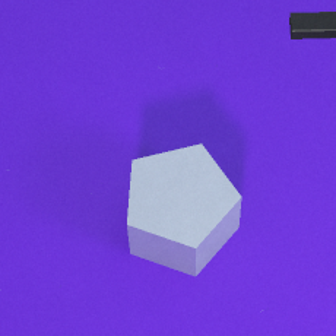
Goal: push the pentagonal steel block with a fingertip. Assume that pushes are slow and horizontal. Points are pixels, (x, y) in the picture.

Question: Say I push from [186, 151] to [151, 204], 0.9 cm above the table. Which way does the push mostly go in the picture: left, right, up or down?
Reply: down

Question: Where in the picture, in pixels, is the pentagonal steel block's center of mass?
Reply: [180, 209]

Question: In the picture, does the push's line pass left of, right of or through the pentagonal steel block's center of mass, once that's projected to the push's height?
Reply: Left of it

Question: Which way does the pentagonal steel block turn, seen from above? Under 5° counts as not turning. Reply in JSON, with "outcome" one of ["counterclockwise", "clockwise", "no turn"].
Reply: {"outcome": "counterclockwise"}
